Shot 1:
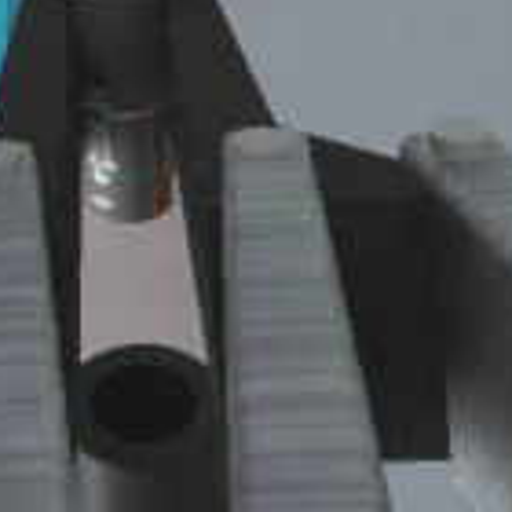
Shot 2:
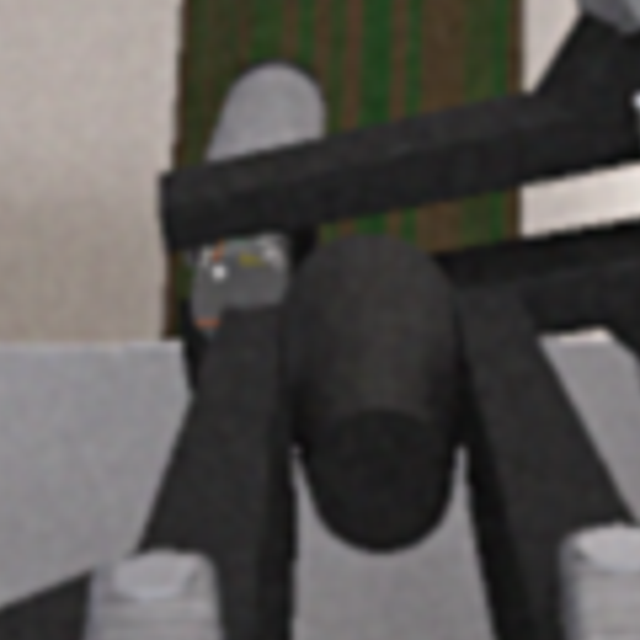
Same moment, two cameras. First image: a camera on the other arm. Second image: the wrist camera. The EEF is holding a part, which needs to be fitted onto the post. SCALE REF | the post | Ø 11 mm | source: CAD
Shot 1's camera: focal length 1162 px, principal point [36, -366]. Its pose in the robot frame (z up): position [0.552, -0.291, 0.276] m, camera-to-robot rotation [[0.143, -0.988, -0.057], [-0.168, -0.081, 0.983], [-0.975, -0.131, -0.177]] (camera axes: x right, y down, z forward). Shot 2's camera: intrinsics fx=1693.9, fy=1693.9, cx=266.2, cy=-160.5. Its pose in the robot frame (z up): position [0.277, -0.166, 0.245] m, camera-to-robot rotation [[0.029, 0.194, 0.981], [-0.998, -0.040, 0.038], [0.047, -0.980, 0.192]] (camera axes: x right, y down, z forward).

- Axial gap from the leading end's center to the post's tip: 15.3 mm
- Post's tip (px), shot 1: [129, 196]
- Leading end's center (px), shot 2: [369, 324]
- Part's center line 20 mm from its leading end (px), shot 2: [374, 389]
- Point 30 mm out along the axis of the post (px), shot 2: [222, 391]
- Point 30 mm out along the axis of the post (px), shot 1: [142, 422]
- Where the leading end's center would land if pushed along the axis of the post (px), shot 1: [136, 272]
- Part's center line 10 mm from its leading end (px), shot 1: [148, 484]
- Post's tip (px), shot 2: [239, 302]
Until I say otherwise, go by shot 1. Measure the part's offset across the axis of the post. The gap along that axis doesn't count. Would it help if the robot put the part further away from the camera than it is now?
Yes
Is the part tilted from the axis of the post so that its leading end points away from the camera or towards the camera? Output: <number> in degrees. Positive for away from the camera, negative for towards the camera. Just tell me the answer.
0
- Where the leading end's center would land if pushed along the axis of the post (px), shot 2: [366, 283]
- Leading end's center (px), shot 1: [143, 401]
